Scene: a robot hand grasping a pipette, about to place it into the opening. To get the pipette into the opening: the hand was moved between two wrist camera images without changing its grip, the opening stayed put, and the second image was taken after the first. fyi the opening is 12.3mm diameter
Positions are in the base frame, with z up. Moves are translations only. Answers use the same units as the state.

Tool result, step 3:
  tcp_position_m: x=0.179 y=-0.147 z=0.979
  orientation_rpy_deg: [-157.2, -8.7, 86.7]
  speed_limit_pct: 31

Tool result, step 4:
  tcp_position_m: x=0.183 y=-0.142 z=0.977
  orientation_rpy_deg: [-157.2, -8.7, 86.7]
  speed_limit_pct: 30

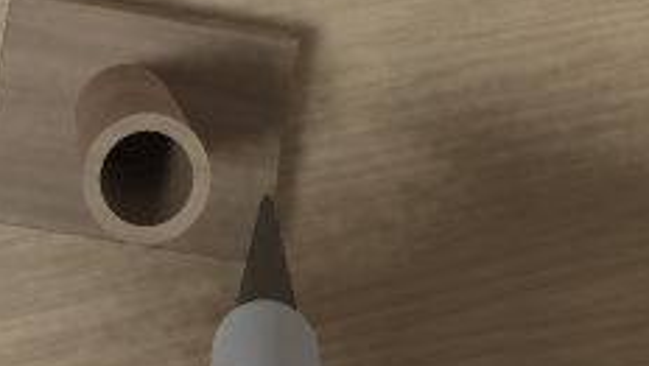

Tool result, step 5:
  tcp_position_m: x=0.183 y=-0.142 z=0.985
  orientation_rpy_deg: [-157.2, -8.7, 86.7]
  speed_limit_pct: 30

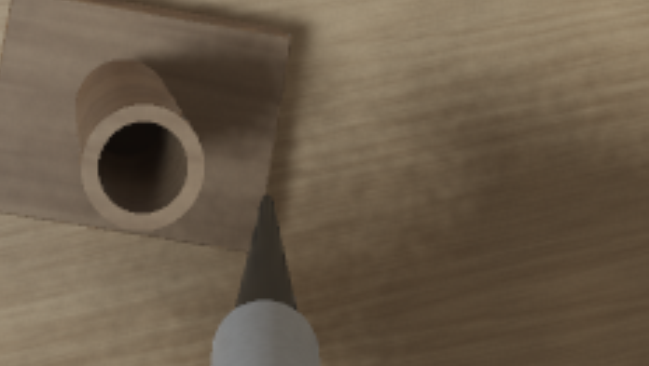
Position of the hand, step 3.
x=0.179 y=-0.147 z=0.979

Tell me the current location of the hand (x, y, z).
x=0.183 y=-0.142 z=0.985

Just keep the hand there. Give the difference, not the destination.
x=0.000 y=0.000 z=0.000
